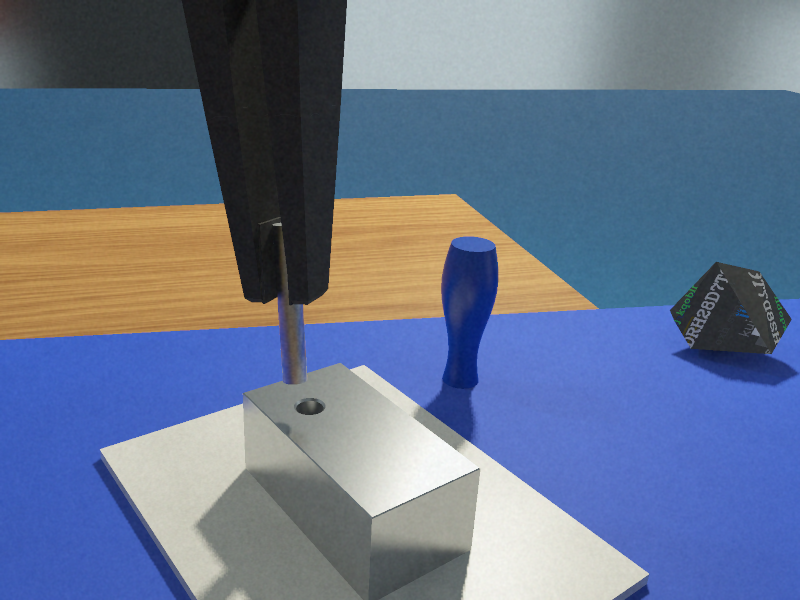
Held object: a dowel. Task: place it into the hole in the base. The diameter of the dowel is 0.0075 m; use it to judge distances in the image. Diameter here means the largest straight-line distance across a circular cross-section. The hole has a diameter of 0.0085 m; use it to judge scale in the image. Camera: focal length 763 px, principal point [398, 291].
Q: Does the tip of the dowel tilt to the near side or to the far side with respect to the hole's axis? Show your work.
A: If it were straight, the dowel would be seen about 59° from end-on
It's seen about 70° from end-on
Its top leans 70 - 59 = 11° to the far side, so its tip points to the near side
So: near side
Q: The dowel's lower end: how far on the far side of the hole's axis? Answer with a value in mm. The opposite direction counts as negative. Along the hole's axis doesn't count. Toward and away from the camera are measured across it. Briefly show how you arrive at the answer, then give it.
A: Tip at [295, 380], hole at [309, 406]
Gap along the axis ≈ 10.9 mm
Pushed straight in, it lands at [295, 410]
Its miss has a component of 4.1 px to the near side
Scale that way ≈ 1.75 px/mm
Offset = 4.1 / 1.75 = 2.3 mm
So: -2.3
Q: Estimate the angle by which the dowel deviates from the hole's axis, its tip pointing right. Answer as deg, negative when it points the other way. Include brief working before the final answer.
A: Tip at [295, 380]
20 mm back along its center line: [291, 316]
If it were straight, that would be at [294, 321]
The difference has a component of 3.8 px left
At about 3.41 px/mm, that's 3.8 / 3.41 = 1.1 mm
Its top leans asin(1.1 / 20) = 3° that way, so its tip points right
So: 3
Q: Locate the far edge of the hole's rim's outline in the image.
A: [309, 399]
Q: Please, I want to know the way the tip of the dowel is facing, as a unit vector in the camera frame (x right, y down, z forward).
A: [0.03, 0.97, 0.23]
